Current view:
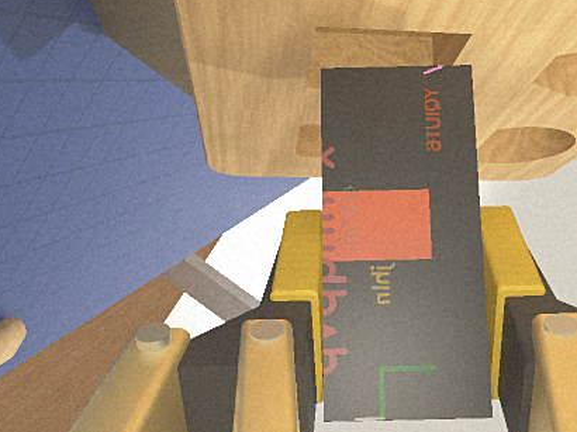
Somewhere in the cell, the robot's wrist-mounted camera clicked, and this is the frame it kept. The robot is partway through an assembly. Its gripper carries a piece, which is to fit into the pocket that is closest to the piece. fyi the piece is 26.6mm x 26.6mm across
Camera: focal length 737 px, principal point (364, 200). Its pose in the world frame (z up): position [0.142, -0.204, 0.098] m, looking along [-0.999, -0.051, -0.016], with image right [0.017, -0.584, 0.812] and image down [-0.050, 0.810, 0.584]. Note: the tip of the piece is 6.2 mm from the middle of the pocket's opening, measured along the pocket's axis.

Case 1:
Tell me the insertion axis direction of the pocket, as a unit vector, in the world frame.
[-0.18, -0.79, -0.59]
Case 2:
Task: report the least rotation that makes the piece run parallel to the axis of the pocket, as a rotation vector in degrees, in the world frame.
[0, 0, 0]
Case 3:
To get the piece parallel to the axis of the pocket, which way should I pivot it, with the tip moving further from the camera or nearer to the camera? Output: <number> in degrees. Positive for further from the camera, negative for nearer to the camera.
0.0
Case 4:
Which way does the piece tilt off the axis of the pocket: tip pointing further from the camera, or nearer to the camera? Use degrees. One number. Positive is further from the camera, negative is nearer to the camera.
0.0
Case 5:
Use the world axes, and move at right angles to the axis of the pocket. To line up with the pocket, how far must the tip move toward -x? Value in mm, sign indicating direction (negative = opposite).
-0.7
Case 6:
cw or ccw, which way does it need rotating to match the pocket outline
cw
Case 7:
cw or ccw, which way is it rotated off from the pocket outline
ccw
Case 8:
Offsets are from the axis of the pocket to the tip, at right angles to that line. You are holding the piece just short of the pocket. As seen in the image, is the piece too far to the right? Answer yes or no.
Yes
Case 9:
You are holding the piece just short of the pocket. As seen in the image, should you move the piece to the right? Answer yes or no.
No
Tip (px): (393, 94)
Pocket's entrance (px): (381, 63)
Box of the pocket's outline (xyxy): [304, 26, 472, 92]
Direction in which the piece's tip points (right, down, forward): [-0.02, -0.97, 0.23]
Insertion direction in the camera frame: [-0.02, -0.97, 0.23]
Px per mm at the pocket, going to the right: 5.1
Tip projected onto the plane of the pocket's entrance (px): (392, 64)
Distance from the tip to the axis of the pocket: 2.3 mm
